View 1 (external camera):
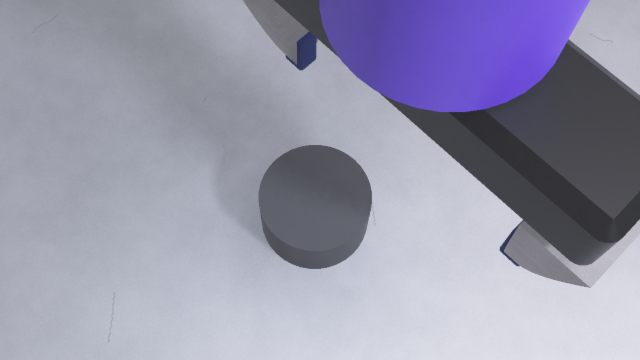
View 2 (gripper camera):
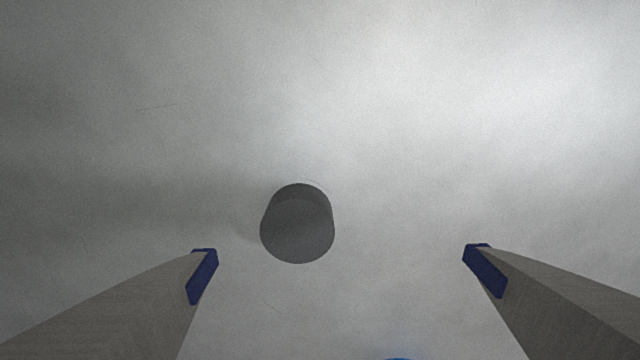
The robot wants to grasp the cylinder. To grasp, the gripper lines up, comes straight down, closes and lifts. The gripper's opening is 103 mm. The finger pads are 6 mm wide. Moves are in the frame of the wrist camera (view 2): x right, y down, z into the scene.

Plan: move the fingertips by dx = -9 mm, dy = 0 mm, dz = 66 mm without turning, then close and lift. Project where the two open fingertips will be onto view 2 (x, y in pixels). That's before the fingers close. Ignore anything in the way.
(246, 225) and (391, 223)

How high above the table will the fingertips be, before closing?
17 mm

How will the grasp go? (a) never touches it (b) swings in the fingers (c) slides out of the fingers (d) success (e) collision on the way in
d
